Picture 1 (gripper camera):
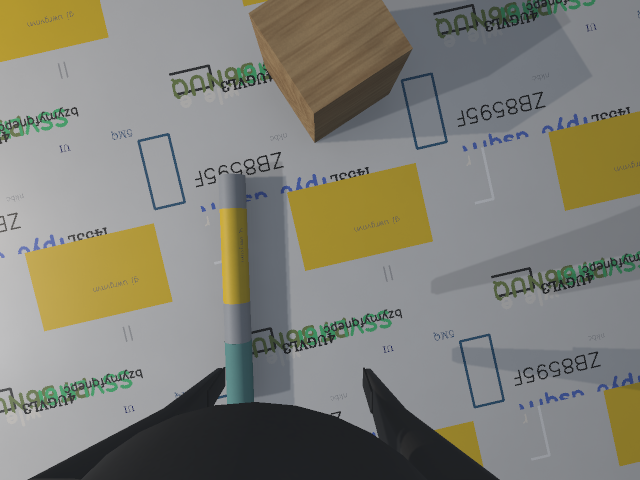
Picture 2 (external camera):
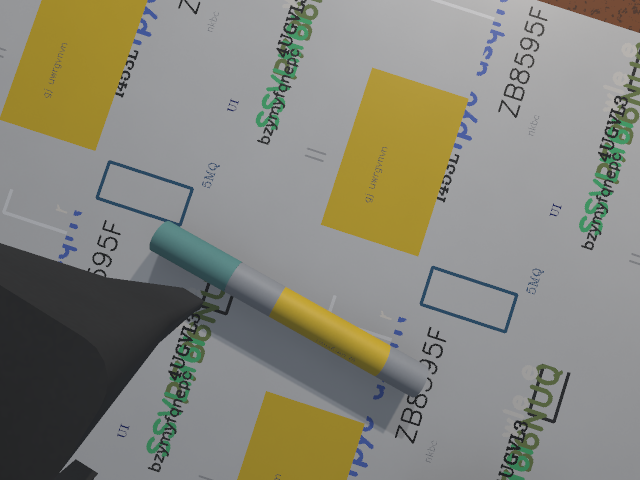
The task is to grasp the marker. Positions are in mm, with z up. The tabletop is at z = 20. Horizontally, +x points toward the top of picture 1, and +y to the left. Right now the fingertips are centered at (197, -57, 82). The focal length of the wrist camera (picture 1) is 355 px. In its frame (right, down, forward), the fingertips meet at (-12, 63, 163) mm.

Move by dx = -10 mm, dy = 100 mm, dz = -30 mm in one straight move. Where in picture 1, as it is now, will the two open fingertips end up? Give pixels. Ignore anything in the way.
(55, 372) and (172, 373)

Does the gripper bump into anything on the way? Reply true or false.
false

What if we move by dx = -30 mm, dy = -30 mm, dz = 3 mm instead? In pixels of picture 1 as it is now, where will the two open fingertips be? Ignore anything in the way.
(290, 445) and (429, 446)

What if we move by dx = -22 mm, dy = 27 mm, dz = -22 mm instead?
(184, 400) and (304, 401)

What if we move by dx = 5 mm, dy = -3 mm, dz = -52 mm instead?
(253, 332) and (357, 333)

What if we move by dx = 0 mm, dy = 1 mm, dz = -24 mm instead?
(235, 357) and (355, 358)

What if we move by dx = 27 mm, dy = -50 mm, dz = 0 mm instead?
(334, 317) and (471, 318)

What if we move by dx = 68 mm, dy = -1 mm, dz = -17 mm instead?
(236, 228) and (361, 229)

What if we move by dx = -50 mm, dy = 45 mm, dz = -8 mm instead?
(136, 472) and (266, 473)

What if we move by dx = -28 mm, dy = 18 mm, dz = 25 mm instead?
(162, 473) and (324, 474)
